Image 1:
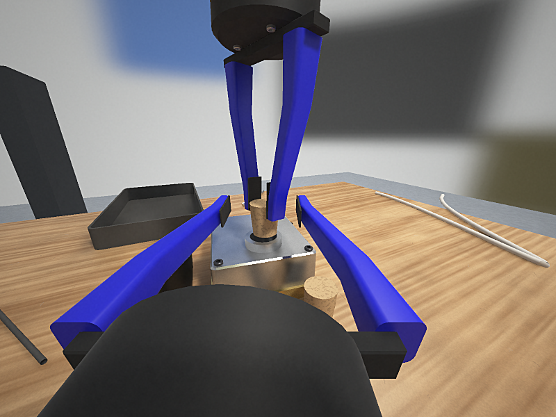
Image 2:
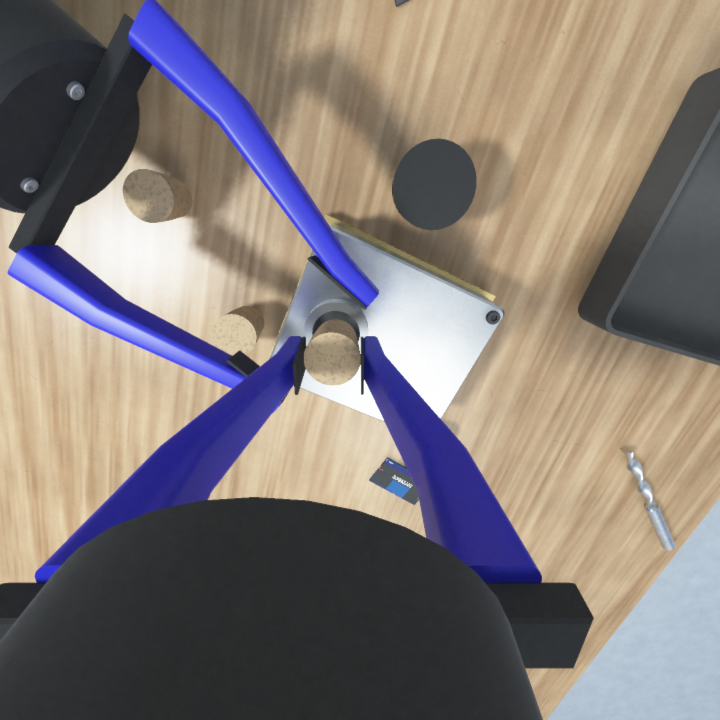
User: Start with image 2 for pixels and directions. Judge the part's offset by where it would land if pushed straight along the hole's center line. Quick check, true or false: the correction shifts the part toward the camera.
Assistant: True
